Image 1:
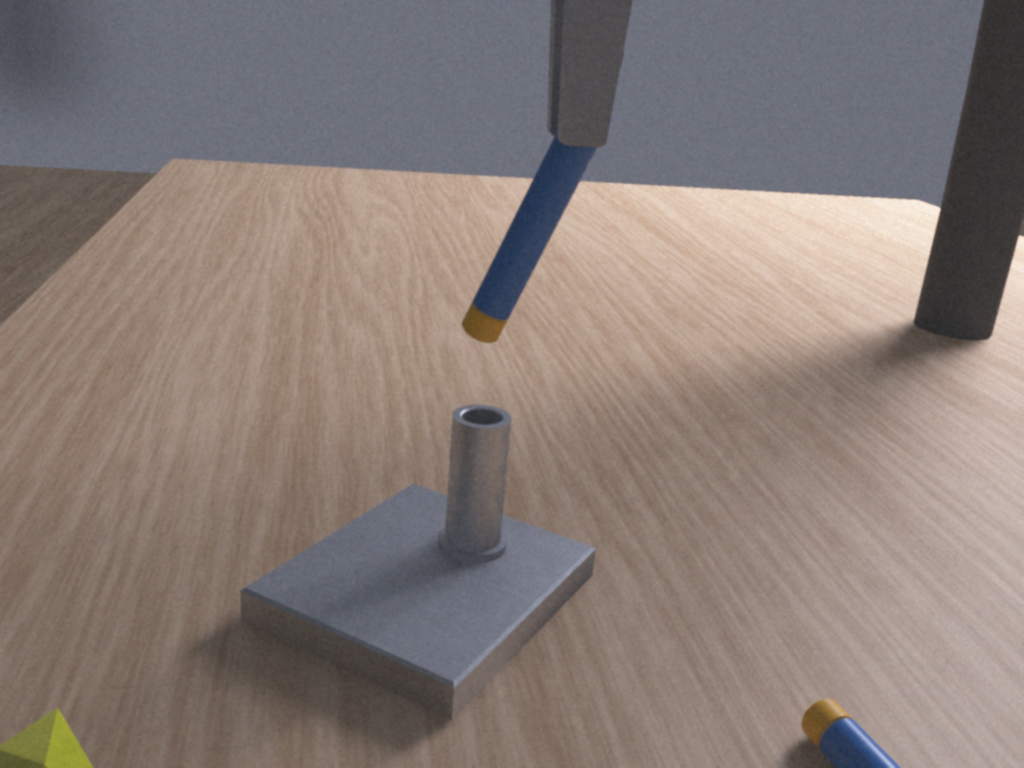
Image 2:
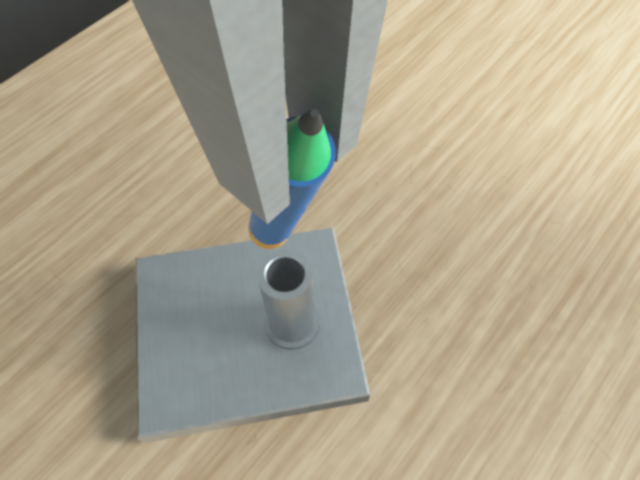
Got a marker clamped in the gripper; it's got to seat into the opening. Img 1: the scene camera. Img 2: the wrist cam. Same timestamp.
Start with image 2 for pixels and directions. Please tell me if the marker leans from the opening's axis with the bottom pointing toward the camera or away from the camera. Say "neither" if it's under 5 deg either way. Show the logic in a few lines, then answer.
Bottom at [268, 229]
50 mm back along its center line: [287, 183]
If it were straight, that would be at [246, 105]
The difference has a component of 71.6 px toward the camera
At about 4.03 px/mm, that's 71.6 / 4.03 = 17.8 mm
Its top leans asin(17.8 / 50) = 21° that way, so its bottom points away from the camera
=> Away

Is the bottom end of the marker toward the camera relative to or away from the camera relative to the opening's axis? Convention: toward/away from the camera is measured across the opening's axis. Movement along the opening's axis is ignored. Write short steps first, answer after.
Image 2: bottom at [268, 229], opening at [284, 273]
Image 1: bottom at [478, 333], opening at [482, 416]
Let g be the gap along the axis, d the offset away from image 2's camera, and s the offset to the right in image 2
s ≈ -2.5 mm
In image 2 it looks 12.9 mm out along the axis: 0.43 g + 0.9 d + 0.01 s = 12.9
In image 1 it looks 23.3 mm out along the axis: 0.92 g + 0.19 d + 0.34 s = 23.3
Solving: g = 25.8 mm, d = 2.0 mm
=> Away

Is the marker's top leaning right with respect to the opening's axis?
Yes

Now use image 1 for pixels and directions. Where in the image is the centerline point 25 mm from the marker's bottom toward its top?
[516, 258]

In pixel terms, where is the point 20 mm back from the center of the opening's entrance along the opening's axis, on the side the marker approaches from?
[486, 352]

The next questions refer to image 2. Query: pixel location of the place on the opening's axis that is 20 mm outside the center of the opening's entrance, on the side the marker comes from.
[280, 243]

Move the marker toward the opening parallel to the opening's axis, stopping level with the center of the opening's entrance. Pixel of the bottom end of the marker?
[276, 269]

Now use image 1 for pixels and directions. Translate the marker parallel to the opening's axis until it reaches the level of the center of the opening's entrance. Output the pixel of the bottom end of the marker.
[472, 416]
